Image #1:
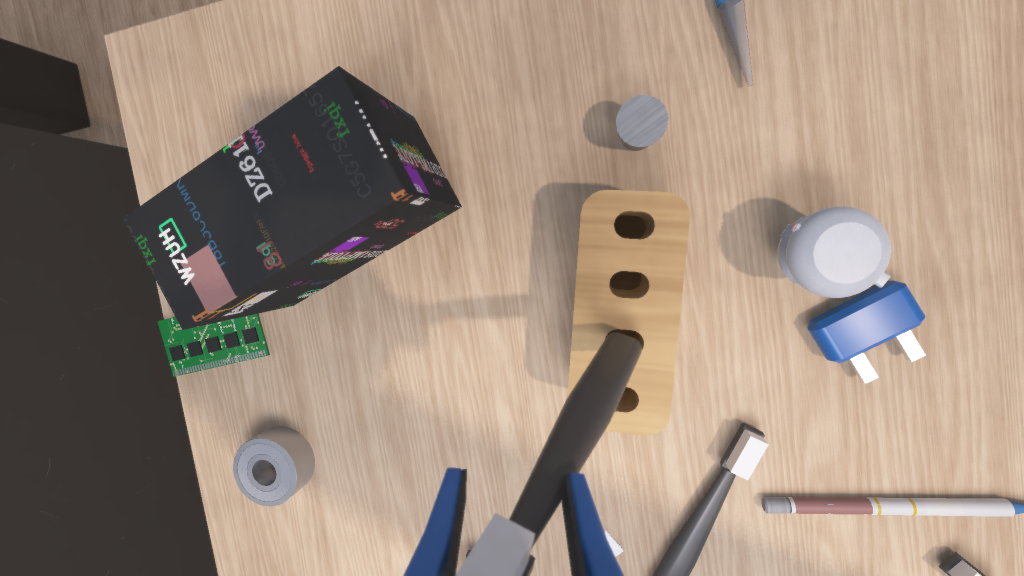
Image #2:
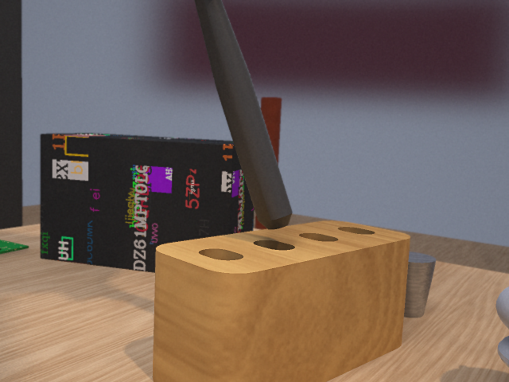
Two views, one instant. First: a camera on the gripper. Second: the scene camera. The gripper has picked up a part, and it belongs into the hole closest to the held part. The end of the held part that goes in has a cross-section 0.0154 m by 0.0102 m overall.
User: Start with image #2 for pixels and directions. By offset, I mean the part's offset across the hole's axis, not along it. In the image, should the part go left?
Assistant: Yes

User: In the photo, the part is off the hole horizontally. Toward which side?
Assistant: The right side

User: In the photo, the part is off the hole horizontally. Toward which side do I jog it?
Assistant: The left side

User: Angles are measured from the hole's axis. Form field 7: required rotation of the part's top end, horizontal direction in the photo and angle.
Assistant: Right, 20°

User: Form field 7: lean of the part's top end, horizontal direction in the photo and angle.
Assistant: Left, 20°

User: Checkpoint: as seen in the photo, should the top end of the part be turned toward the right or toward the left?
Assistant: right

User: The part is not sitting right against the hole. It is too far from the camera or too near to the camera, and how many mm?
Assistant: Too far from the camera, by 1.4 mm.

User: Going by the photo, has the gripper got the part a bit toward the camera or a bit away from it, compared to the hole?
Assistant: A bit away from the camera, 1.4 mm.

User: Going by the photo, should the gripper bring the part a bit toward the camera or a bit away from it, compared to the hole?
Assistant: A bit toward the camera, 1.4 mm.
